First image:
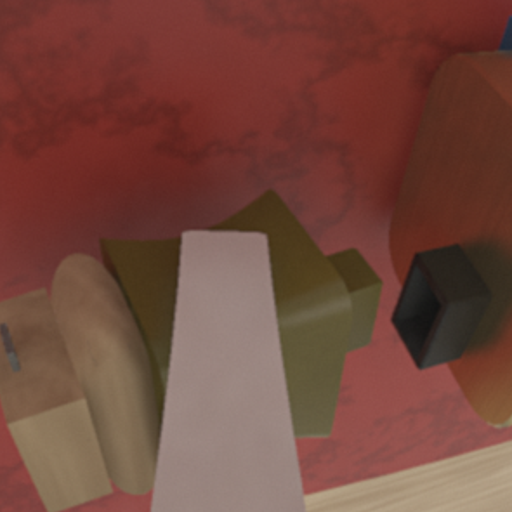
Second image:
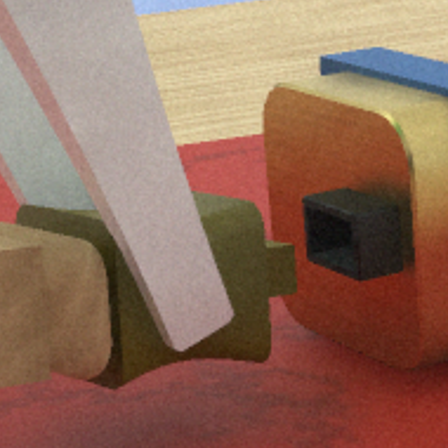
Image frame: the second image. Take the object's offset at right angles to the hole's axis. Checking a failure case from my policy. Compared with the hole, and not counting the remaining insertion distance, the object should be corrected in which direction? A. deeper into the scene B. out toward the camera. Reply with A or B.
B
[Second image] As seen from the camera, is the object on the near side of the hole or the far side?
far
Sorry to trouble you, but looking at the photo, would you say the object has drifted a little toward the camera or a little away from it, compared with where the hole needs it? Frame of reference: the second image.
away
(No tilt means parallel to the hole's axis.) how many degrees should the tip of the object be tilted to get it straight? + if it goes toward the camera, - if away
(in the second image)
+3.2°
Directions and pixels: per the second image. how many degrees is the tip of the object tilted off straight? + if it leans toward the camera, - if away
-3.2°
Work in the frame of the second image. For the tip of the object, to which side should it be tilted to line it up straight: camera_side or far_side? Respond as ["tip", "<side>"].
["tip", "camera_side"]
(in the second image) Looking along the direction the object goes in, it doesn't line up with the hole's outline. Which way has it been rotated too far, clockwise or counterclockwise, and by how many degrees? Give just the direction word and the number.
counterclockwise 5.2
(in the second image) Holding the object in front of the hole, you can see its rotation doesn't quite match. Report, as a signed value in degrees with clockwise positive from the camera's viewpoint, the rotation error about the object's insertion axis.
-5.2 degrees
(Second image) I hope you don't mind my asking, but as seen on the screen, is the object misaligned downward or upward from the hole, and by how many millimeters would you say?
Downward, 2.6 mm
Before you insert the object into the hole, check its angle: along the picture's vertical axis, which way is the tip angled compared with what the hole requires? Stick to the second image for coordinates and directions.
Down
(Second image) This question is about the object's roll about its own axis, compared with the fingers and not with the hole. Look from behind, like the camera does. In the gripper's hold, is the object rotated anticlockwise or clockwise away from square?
It's rotated anticlockwise by 4.5 degrees.
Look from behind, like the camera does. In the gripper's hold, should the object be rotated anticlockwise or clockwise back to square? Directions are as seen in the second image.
It should be rotated clockwise by 4.5 degrees.
